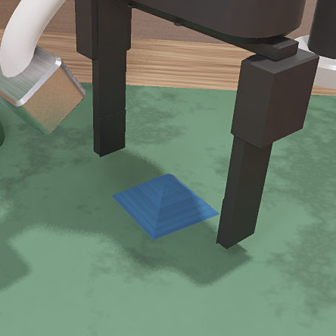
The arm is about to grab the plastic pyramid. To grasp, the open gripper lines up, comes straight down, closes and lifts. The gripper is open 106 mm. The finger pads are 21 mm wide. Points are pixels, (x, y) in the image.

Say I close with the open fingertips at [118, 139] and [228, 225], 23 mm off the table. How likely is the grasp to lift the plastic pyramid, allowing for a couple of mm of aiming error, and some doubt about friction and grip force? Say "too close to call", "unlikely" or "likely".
unlikely
